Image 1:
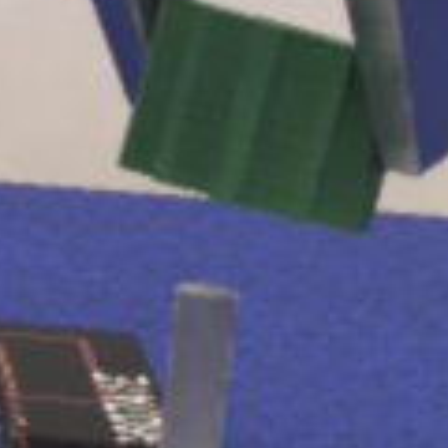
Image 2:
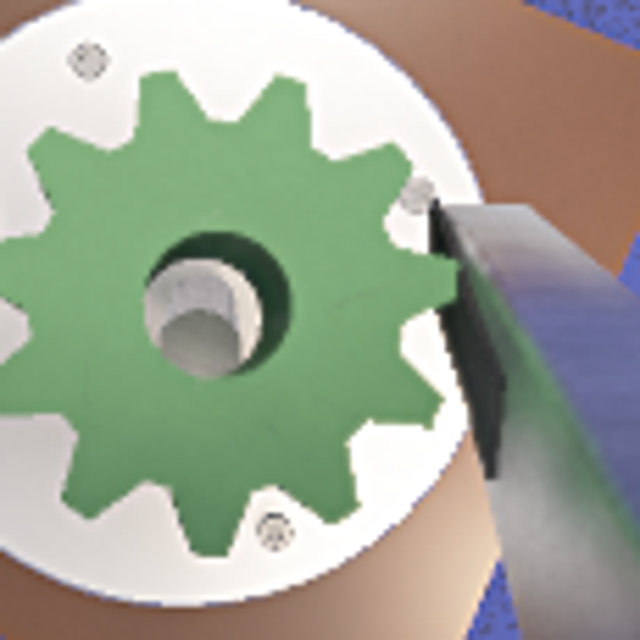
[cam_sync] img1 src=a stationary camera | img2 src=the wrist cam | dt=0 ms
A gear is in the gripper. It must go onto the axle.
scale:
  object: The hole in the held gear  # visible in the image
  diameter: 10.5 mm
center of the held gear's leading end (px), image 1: (241, 198)
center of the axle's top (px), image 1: (207, 290)
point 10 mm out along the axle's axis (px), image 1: (216, 216)
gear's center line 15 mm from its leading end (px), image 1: (272, 88)
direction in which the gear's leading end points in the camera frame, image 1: [-0.26, 0.96, 0.14]
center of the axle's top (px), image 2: (200, 352)
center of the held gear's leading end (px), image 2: (200, 318)
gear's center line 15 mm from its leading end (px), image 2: (210, 310)
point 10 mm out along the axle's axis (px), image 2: (199, 369)
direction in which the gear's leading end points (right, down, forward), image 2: [-0.06, 0.14, 0.99]
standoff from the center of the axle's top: 12.2 mm
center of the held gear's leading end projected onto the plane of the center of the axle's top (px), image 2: (201, 302)
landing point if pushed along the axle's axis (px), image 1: (230, 288)

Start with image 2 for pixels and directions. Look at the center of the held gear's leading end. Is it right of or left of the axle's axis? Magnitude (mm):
0.1 mm right

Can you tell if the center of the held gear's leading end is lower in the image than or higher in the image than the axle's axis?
higher

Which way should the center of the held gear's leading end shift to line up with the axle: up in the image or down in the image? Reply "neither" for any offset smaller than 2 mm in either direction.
down

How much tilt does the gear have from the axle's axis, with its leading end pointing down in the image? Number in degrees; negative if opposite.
10

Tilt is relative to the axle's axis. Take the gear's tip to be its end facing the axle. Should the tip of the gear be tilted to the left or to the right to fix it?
The tip should be tilted to the right.

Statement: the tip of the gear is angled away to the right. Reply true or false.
false

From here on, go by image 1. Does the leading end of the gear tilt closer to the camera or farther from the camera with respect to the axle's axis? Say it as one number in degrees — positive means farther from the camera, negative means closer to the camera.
-5

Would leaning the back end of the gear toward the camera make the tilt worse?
No
